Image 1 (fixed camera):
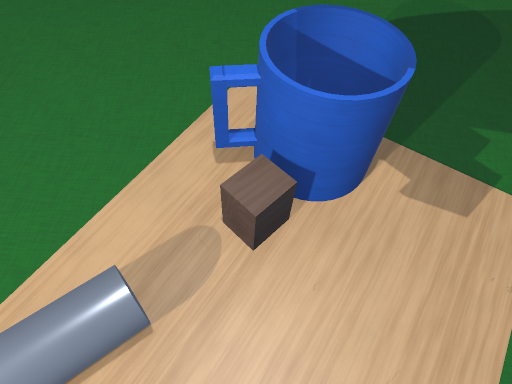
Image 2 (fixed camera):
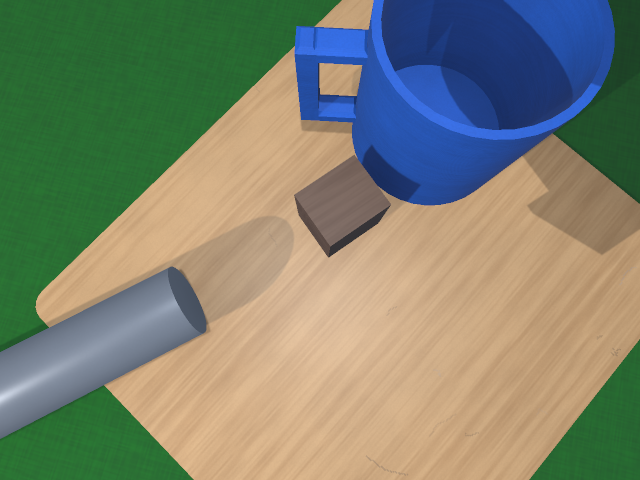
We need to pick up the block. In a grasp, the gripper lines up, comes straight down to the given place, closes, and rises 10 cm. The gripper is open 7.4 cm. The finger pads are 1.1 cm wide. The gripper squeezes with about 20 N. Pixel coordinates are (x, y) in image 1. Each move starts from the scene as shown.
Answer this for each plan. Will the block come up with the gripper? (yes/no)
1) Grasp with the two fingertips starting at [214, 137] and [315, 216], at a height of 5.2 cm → no
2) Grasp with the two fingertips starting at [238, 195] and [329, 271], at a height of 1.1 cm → yes
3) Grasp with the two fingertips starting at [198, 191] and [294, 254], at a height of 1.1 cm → yes
